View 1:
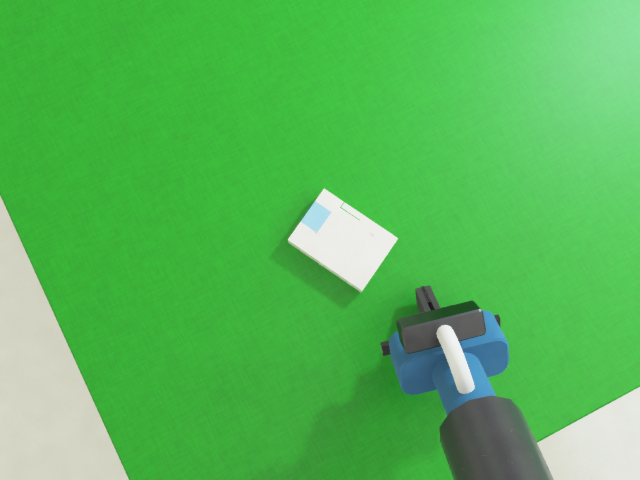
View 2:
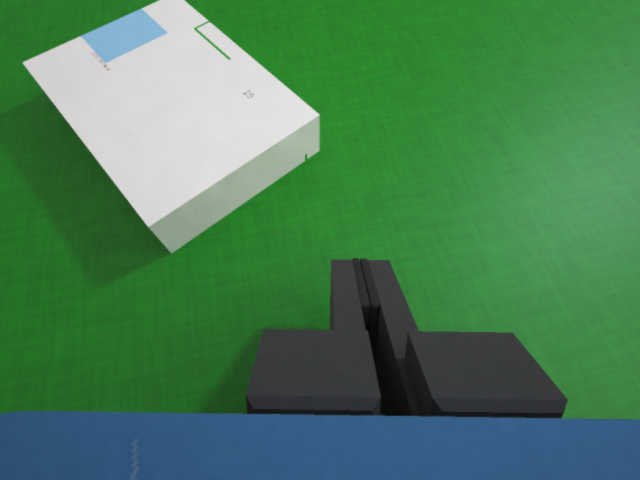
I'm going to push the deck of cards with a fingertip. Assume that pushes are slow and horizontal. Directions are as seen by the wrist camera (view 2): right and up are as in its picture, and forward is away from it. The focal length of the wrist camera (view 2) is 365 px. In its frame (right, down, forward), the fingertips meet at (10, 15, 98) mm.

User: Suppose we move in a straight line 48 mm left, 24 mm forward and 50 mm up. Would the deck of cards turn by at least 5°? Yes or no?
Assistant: No
